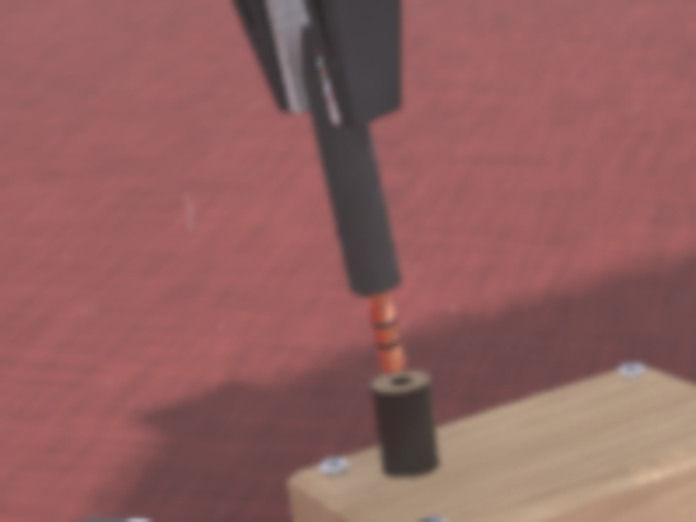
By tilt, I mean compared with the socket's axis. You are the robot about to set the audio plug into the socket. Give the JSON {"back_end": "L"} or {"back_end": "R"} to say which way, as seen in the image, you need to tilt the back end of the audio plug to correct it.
{"back_end": "R"}

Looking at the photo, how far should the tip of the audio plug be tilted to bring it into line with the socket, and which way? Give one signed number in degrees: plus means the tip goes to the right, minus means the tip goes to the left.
-5°

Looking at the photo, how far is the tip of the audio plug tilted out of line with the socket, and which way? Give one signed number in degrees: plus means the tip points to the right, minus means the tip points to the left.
5°

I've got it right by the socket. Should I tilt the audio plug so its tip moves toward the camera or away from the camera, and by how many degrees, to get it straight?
Tip toward the camera, 8°
